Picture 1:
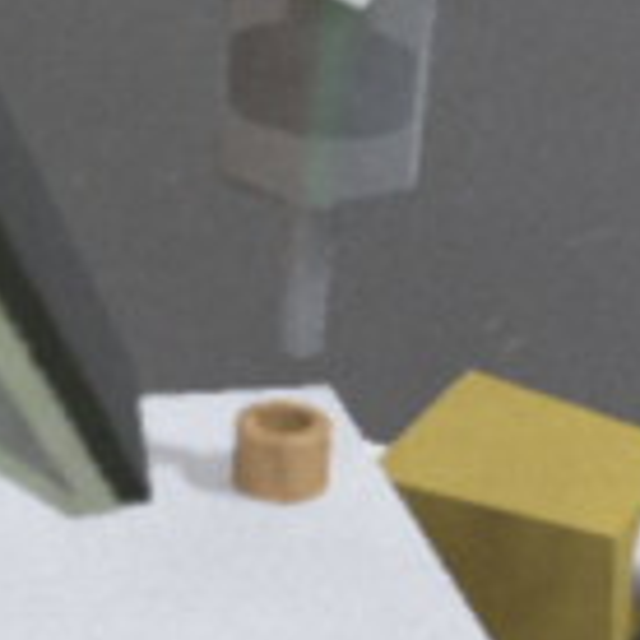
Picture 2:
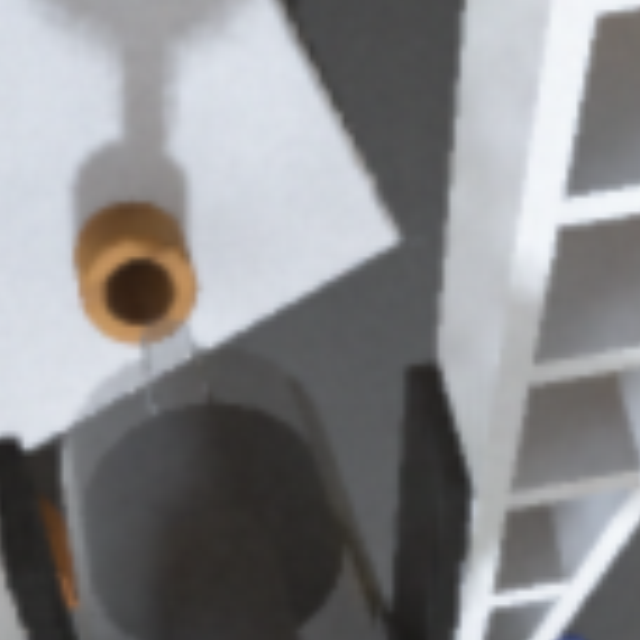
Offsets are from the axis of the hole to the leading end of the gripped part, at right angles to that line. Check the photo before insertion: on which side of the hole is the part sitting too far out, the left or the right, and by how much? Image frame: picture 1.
The right, 1.1 mm
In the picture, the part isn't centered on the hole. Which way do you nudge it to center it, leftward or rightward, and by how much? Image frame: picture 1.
Leftward, 1.1 mm
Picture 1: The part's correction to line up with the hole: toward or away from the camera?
Toward
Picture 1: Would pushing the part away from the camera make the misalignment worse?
Yes
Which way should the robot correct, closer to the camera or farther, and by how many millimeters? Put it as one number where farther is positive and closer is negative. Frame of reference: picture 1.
-1.3 mm
